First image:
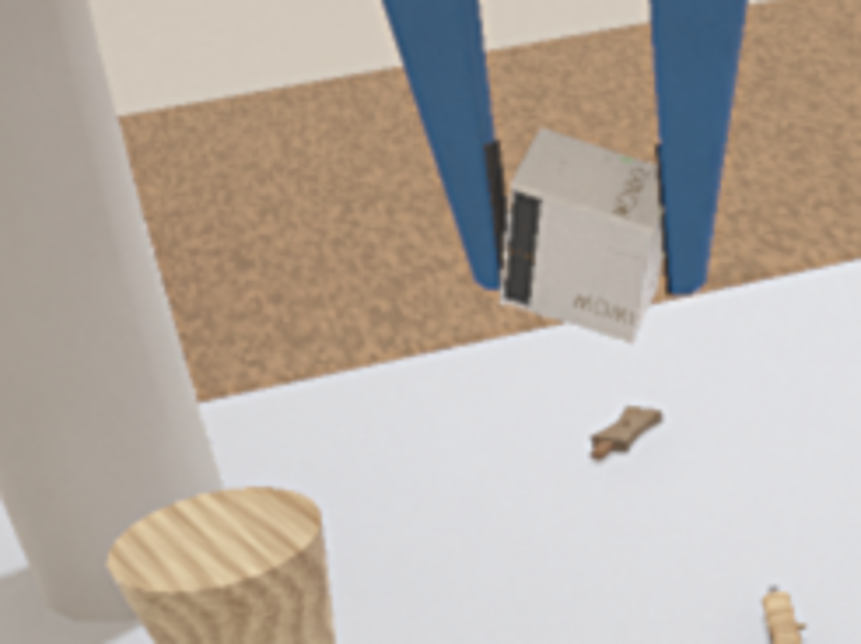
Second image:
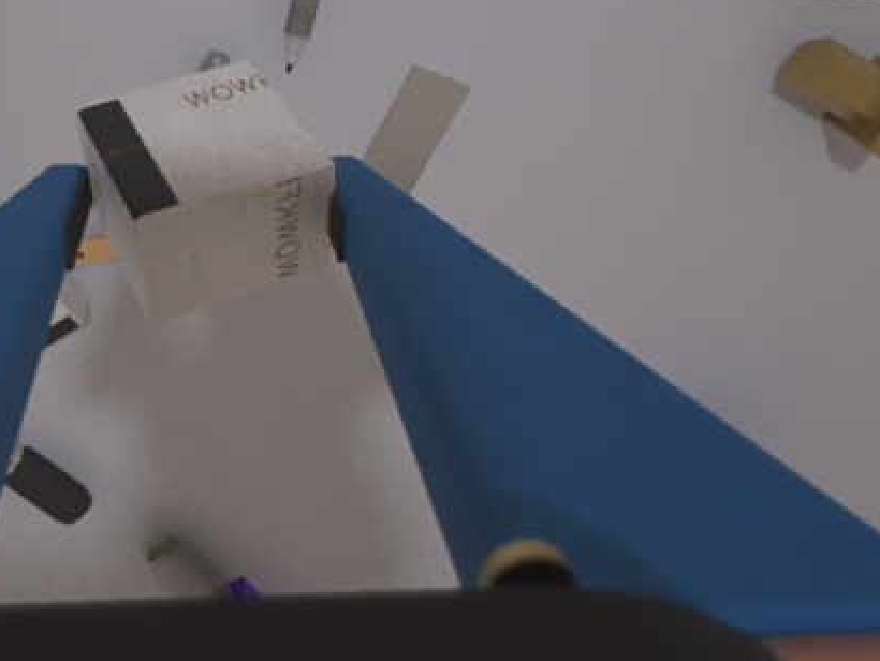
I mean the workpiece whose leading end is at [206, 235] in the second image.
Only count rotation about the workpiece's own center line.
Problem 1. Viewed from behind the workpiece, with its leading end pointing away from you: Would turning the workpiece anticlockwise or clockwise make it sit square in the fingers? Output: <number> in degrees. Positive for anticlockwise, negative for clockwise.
-20.9
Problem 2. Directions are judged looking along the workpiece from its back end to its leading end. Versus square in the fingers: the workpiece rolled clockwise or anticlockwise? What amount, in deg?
Anticlockwise, 20.9°
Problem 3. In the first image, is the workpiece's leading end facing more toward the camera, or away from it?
Toward
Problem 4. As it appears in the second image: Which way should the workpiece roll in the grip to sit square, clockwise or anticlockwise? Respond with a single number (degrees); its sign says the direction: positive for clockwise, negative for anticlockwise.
+20.9
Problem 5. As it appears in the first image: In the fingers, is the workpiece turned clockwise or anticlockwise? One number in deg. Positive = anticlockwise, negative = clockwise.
-20.9
